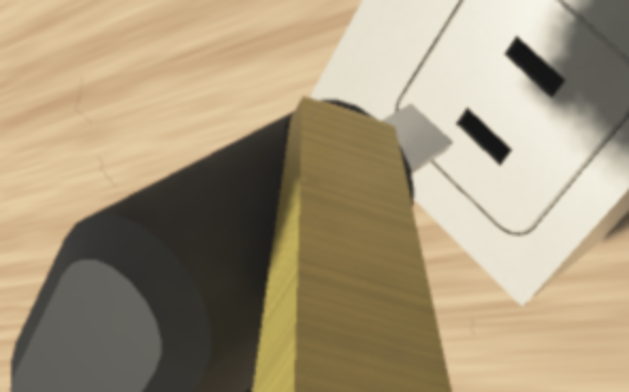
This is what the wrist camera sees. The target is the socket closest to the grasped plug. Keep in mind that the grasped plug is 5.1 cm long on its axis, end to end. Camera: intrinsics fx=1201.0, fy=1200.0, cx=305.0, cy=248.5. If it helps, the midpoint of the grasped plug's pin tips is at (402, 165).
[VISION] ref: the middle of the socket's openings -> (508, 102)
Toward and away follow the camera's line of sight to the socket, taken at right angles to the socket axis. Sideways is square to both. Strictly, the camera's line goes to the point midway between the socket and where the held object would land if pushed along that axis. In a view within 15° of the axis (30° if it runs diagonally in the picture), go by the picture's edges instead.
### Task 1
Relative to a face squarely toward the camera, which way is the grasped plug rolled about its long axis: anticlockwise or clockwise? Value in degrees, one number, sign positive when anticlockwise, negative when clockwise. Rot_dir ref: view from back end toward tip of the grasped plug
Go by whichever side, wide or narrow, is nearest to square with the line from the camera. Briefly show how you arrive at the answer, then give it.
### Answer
Across its tip, its midline runs from (381, 146) to (422, 184)
Square to the camera, that would run from (386, 141) to (417, 189)
So it's rolled about 18° anticlockwise
So: 18
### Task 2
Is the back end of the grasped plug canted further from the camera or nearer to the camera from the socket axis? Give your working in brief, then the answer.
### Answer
Tip at (402, 165)
50 mm back along its center line: (90, 367)
If it were straight, that would be at (54, 378)
The difference has a component of 32.9 px nearer to the camera
At about 5.95 px/mm, that's 32.9 / 5.95 = 5.5 mm
Its back end leans asin(5.5 / 50) = 6° that way, so its tip points further from the camera
So: Nearer
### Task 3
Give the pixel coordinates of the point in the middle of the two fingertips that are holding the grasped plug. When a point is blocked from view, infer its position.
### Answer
(270, 239)
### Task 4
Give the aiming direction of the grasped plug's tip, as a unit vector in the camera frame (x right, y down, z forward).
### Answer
[0.56, -0.38, 0.73]
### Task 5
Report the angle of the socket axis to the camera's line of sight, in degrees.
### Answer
37°
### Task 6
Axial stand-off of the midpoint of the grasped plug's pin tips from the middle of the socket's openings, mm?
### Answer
22.1 mm
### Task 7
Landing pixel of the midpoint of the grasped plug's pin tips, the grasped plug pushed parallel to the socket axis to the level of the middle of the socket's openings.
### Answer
(506, 101)
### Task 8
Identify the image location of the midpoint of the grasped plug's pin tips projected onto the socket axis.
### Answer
(403, 167)
